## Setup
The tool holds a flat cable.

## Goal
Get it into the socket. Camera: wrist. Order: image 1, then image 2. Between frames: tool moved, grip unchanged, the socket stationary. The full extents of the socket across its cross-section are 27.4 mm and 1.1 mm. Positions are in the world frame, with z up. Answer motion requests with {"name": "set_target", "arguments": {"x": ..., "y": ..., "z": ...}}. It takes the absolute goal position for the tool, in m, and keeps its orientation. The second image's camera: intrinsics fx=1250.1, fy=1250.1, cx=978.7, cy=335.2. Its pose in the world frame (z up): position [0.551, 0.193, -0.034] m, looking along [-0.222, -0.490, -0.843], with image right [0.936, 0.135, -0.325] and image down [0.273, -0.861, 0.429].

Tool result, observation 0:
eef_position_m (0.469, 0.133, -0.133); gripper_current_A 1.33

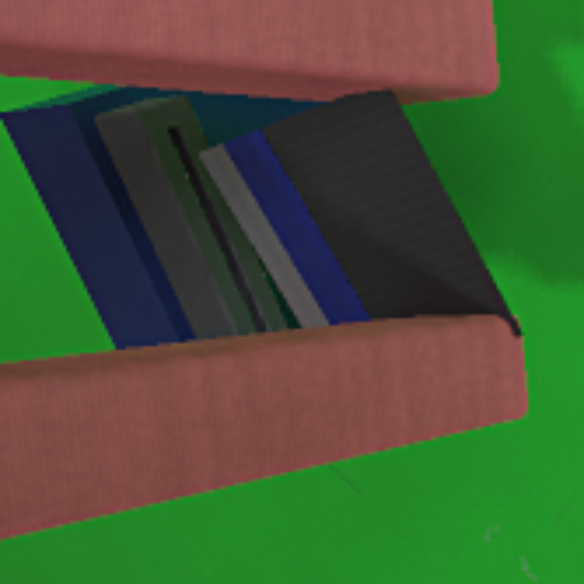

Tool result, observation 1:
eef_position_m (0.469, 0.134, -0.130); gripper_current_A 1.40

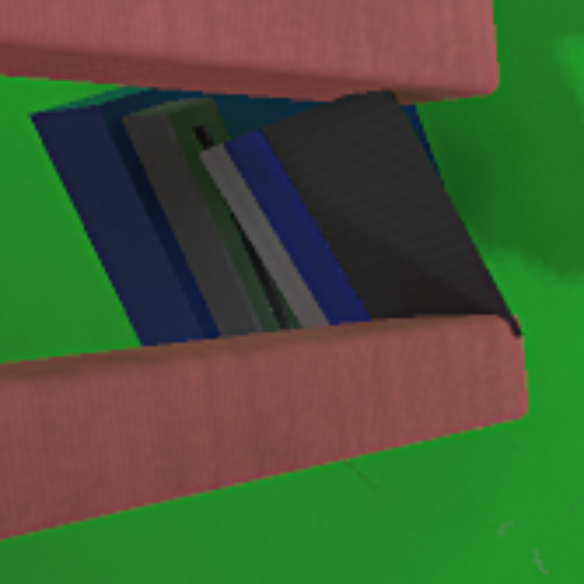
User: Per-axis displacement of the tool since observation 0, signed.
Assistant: (0.000, 0.001, 0.003)
